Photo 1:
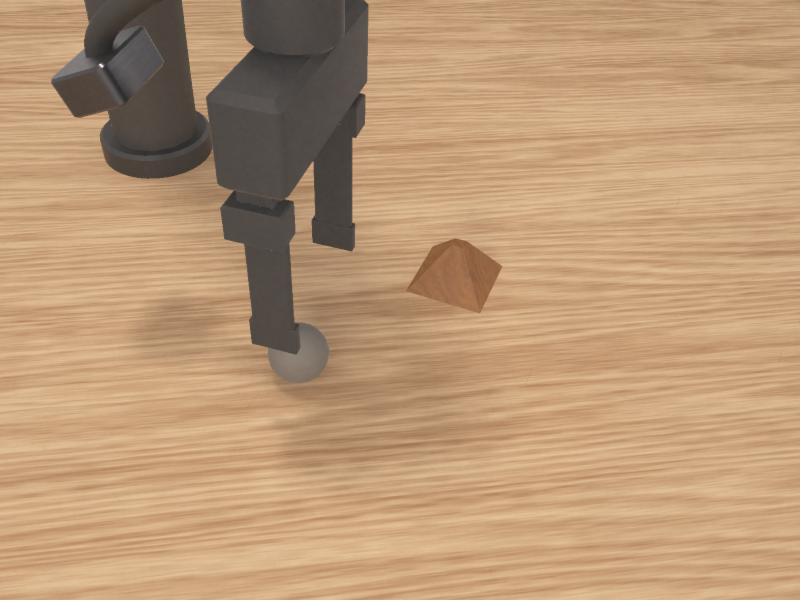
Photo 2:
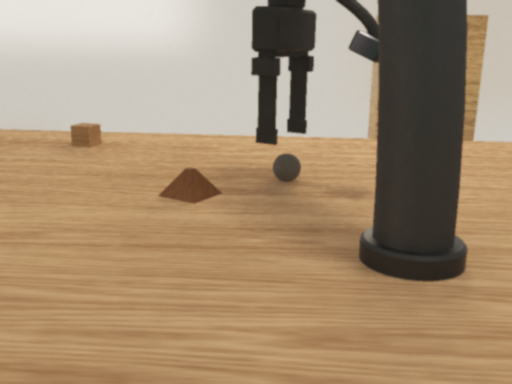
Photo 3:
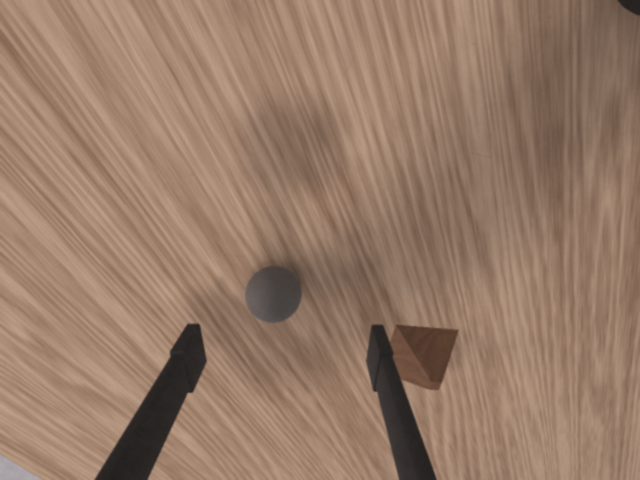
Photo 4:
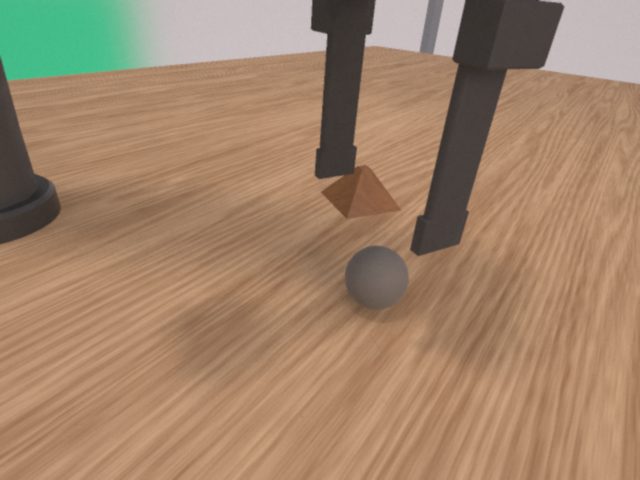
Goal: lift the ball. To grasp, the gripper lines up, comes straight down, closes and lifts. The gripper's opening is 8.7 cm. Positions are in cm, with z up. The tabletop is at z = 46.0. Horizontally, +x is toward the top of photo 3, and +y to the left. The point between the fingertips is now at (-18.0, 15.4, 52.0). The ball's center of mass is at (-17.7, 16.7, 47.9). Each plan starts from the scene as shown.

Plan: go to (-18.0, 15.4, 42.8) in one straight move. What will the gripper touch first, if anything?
The table

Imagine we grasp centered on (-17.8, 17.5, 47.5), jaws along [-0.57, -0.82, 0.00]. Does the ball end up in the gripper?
Yes.

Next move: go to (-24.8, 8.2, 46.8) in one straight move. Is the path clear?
No.
